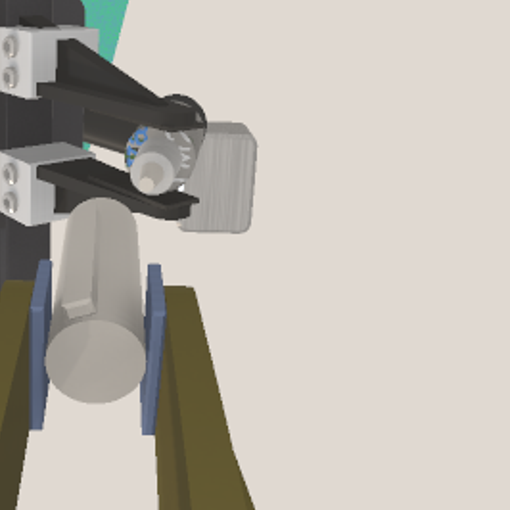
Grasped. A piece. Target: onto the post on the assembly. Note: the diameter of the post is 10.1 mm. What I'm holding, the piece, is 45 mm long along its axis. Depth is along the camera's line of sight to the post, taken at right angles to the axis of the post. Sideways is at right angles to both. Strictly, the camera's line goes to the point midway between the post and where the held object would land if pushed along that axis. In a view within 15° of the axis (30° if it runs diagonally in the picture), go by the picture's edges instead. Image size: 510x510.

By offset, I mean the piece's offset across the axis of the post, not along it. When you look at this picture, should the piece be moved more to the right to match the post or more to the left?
right
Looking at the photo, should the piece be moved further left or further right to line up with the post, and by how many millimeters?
Further right, 3 mm
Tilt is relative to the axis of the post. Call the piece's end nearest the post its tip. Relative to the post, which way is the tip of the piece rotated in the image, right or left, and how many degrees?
Left, 11 degrees
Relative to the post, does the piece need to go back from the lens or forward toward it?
Forward toward the lens, 8 mm.
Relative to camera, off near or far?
Far
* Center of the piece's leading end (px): (101, 230)
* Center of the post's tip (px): (146, 185)
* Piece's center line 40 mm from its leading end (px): (96, 344)
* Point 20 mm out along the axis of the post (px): (129, 217)
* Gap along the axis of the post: 12 mm
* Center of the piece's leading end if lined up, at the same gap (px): (136, 203)
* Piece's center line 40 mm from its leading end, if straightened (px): (42, 327)
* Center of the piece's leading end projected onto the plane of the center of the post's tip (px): (113, 210)
